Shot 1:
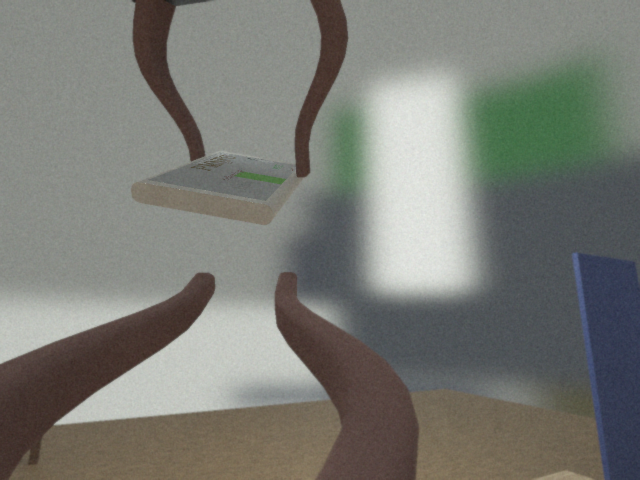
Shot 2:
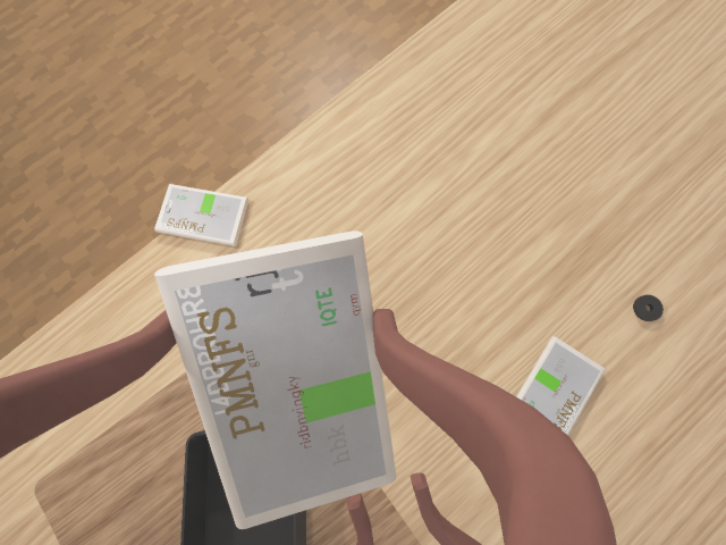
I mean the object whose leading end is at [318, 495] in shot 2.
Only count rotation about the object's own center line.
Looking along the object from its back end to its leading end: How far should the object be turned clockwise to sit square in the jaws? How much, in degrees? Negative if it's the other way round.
+13

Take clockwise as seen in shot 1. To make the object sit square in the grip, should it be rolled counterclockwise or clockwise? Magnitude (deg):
Counterclockwise, 13 degrees

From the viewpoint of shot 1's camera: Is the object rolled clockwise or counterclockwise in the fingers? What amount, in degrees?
Clockwise, 13 degrees

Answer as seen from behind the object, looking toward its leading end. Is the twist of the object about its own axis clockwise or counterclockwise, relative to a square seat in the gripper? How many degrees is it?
Counterclockwise, 13 degrees
